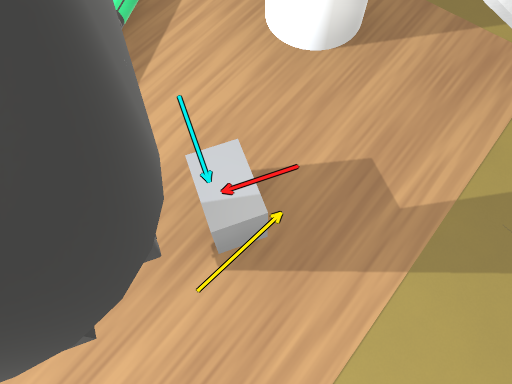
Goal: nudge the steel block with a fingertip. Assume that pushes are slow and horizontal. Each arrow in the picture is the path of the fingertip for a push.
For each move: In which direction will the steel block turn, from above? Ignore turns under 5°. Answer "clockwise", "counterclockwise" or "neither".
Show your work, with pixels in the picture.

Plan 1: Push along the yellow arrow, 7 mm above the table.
Center of mass: (228, 198)
Path: (198, 290) to (280, 213)
Looking along the push, its line passes 20 mm right of the center of mass.
Pushing on the right turns it counterclockwise.
Answer: counterclockwise
